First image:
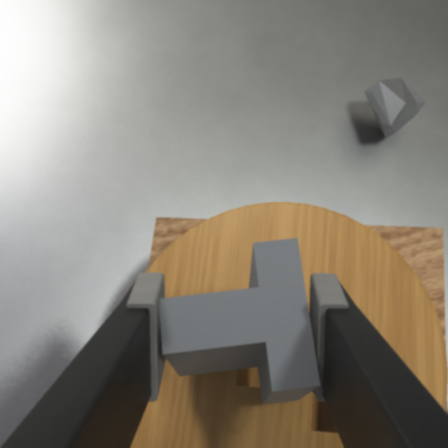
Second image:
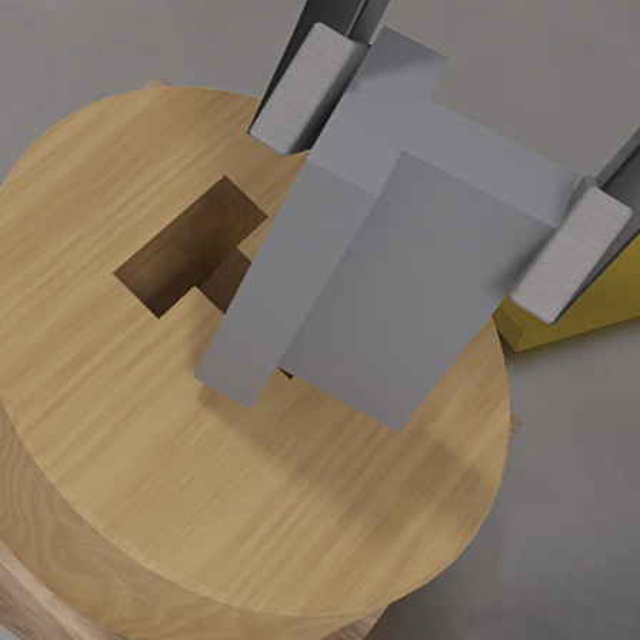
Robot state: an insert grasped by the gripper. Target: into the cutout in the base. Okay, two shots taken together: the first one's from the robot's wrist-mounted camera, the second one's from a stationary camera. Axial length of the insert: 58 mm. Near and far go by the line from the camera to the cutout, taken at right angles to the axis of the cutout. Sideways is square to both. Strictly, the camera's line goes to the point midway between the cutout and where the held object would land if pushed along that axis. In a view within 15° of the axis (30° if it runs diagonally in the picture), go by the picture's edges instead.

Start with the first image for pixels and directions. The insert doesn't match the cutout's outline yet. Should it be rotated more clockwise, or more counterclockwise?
It should be rotated more clockwise.

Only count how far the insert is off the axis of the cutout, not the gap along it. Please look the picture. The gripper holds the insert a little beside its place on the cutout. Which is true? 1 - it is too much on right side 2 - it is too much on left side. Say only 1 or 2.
2

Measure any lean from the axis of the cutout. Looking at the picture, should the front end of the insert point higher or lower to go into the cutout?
lower

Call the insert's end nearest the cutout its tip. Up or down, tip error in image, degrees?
Up 2°

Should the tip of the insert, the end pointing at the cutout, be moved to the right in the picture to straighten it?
Yes

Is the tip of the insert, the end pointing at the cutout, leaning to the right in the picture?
No

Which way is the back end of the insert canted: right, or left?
It's canted right.

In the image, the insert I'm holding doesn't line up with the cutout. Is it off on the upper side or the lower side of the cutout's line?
upper

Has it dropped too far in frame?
No
